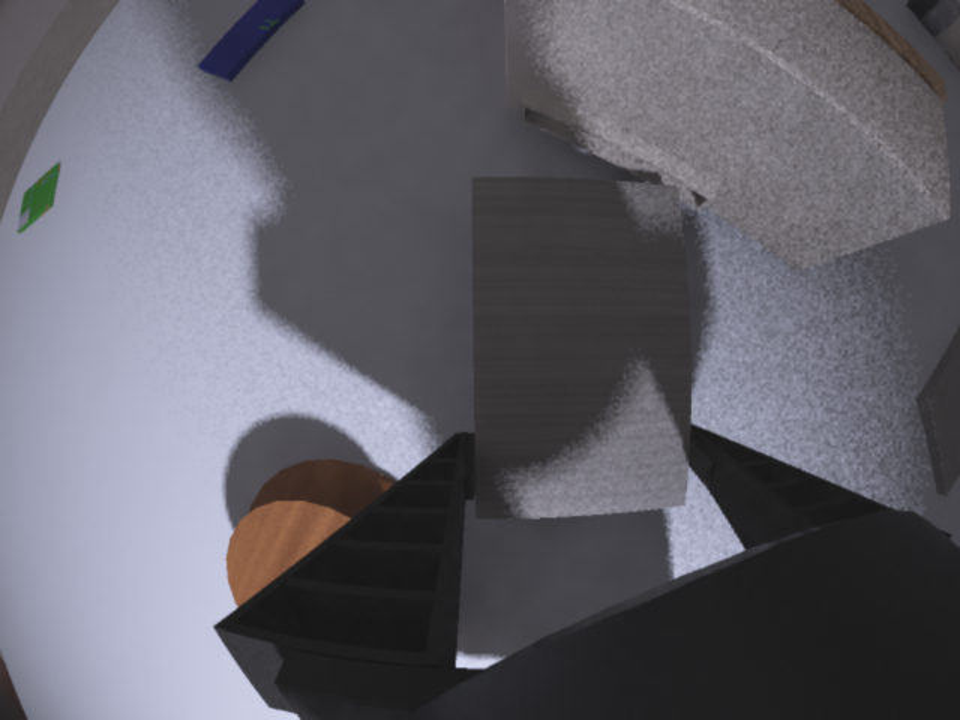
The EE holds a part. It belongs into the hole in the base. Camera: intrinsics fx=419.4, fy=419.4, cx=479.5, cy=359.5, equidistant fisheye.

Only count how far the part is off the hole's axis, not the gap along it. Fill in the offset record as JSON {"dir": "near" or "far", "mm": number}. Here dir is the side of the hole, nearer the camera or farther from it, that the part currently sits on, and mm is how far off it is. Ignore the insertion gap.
{"dir": "near", "mm": 1.5}
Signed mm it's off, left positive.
6.0 mm
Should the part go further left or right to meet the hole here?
right
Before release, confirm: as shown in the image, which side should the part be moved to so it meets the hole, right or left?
Right
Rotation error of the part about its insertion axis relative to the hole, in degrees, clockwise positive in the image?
+3
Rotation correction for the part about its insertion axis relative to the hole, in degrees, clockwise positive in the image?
-3
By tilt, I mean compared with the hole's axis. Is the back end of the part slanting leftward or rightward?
It slants rightward.
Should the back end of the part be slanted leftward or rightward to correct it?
It should be slanted leftward.
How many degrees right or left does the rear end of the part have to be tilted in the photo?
28° left.
